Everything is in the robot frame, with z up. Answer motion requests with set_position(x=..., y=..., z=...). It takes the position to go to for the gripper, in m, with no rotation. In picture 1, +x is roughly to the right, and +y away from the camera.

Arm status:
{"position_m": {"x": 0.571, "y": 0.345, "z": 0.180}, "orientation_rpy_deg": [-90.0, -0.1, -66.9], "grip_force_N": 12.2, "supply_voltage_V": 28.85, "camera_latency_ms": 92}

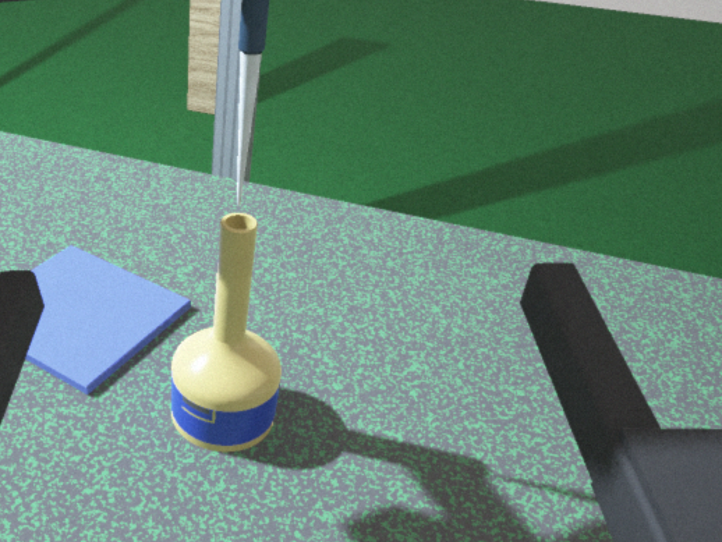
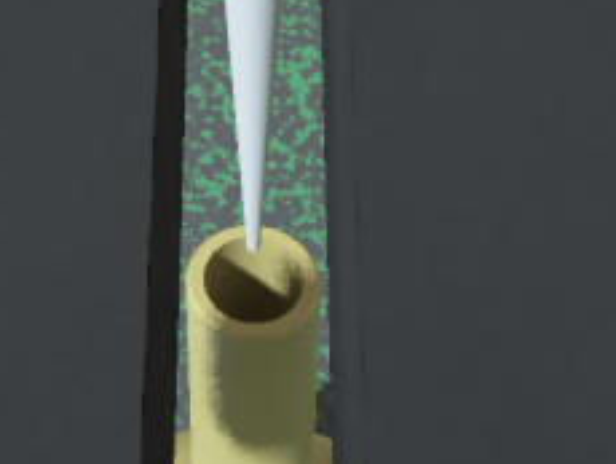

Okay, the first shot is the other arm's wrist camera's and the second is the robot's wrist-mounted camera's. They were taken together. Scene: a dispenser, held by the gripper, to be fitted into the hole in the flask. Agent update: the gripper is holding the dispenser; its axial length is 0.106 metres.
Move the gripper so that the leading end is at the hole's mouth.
set_position(x=0.572, y=0.345, z=0.173)
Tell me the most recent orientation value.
[-90.0, -0.1, -66.9]
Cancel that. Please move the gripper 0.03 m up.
set_position(x=0.571, y=0.345, z=0.210)
